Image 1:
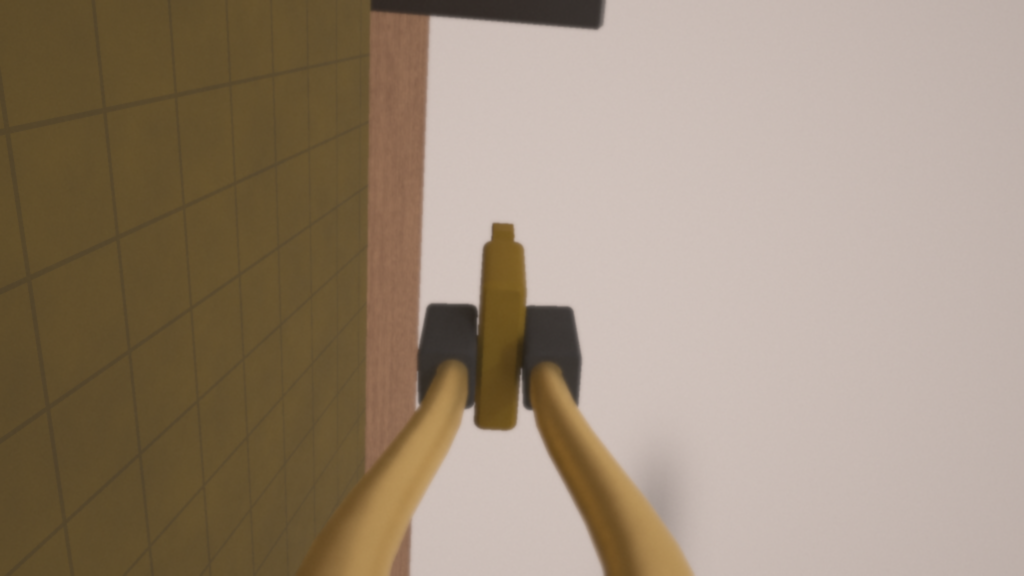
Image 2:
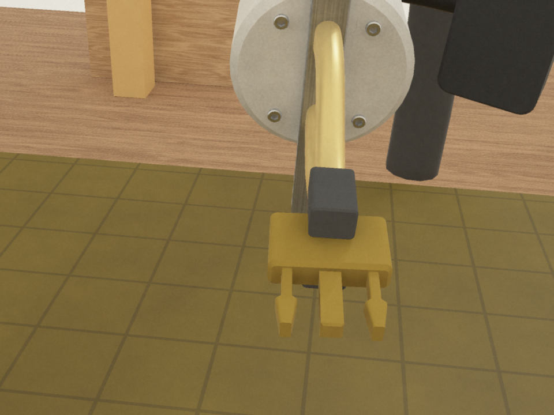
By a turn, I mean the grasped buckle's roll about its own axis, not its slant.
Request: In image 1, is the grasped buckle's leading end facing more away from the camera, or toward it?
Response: Away
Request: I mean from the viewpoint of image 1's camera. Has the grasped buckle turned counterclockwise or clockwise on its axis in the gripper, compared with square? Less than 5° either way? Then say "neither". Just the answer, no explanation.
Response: neither
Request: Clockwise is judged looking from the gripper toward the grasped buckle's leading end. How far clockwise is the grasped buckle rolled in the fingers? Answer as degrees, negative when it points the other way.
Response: 2
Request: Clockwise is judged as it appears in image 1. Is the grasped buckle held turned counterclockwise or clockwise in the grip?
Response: Clockwise
